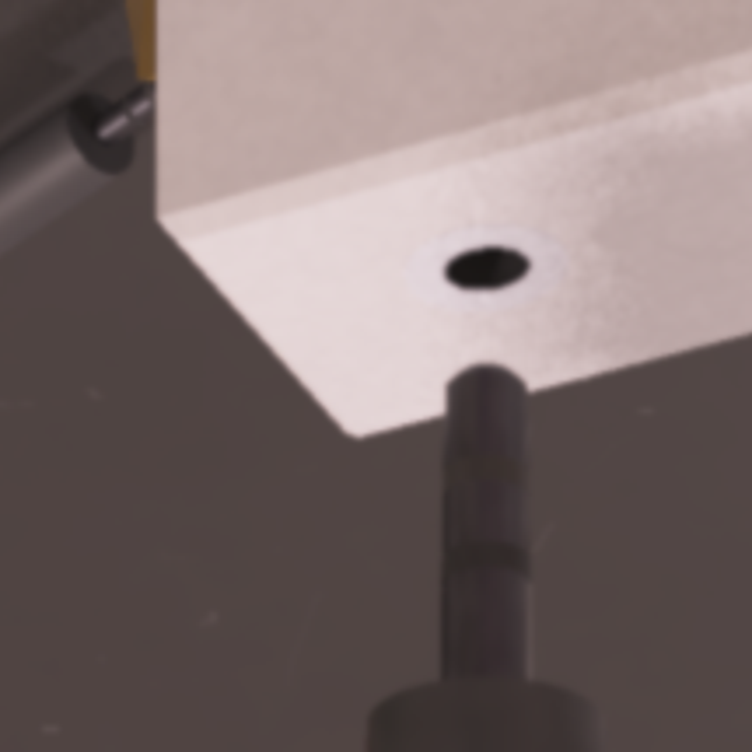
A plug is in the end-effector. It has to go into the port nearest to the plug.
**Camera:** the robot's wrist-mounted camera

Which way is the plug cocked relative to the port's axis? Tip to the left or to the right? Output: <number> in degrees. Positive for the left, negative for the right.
-4.9

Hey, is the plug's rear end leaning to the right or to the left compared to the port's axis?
left

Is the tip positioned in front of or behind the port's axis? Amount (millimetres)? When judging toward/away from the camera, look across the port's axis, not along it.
2.1 mm in front
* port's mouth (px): (486, 268)
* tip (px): (486, 376)
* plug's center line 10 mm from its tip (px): (486, 618)
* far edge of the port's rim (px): (488, 291)
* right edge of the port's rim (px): (531, 263)
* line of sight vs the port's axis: 60.0°
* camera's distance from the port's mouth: 12.8 cm
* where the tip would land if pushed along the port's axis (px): (474, 243)
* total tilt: 5.0°
